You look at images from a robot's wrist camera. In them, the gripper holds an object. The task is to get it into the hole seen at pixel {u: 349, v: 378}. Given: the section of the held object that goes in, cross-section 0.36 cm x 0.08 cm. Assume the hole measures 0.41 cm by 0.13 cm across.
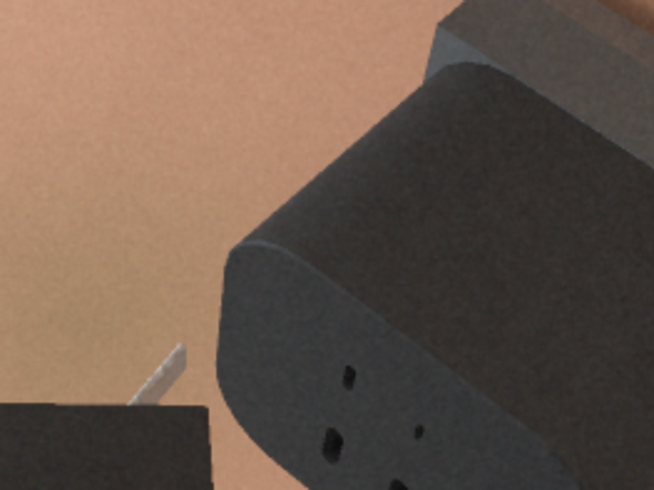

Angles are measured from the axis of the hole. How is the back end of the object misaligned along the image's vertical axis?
Tilted down
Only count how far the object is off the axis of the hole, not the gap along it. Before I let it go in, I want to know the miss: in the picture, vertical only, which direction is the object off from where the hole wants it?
Up
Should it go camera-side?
No.
